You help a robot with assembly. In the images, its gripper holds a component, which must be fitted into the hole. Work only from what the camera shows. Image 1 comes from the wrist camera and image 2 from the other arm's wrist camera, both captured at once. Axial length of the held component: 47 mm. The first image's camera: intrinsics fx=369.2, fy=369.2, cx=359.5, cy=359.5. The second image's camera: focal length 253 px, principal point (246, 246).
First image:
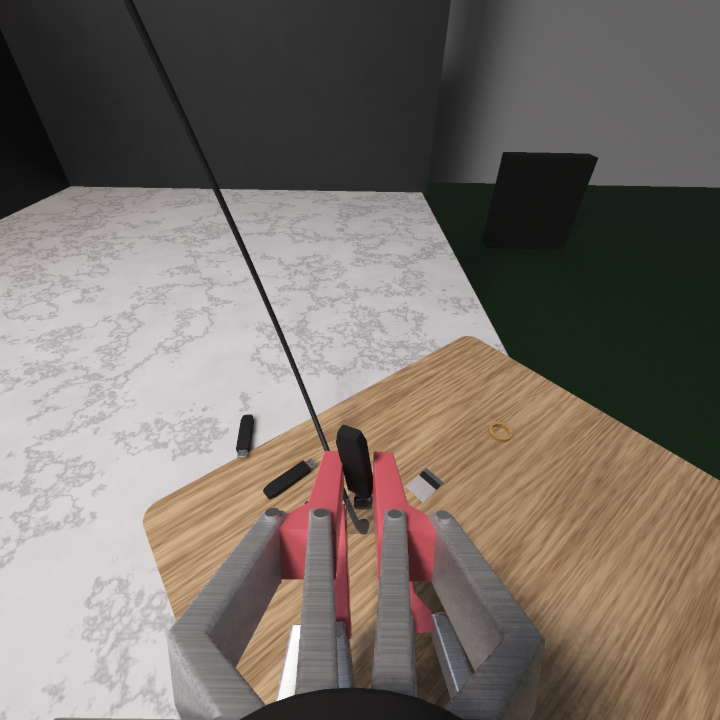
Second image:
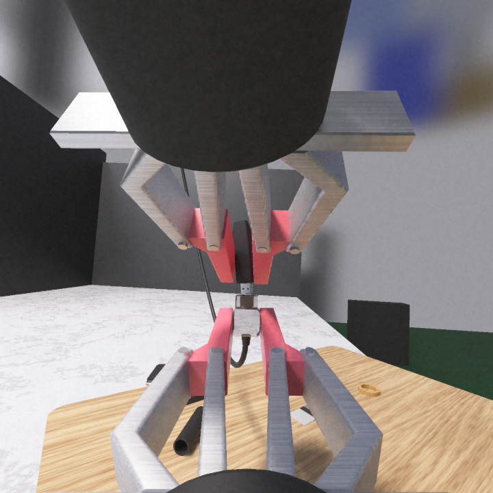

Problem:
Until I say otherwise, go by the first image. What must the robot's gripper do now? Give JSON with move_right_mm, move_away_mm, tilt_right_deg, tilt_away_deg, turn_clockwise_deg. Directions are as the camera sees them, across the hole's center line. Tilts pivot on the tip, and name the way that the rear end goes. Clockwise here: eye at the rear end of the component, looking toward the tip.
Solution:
{"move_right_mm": 0.0, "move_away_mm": -0.1, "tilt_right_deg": 6, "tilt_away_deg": 0, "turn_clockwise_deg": -27}

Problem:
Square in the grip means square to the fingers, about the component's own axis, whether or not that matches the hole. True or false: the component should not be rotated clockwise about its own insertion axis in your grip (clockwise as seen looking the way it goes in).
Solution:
True

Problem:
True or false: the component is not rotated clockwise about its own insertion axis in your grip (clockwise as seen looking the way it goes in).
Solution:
False
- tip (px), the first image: (363, 497)
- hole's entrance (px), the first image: (363, 498)
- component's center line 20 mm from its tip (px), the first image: (357, 472)
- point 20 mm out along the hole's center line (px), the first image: (362, 473)
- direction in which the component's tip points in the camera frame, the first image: [0.12, 0.77, 0.63]
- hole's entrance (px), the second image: (247, 295)
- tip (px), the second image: (247, 293)
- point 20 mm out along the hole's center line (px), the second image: (247, 263)
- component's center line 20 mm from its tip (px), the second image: (244, 262)
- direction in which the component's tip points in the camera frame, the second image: [0.09, 0.99, -0.08]
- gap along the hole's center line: 1.0 mm
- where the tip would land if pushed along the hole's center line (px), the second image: (247, 295)
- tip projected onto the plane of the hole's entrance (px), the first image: (363, 498)
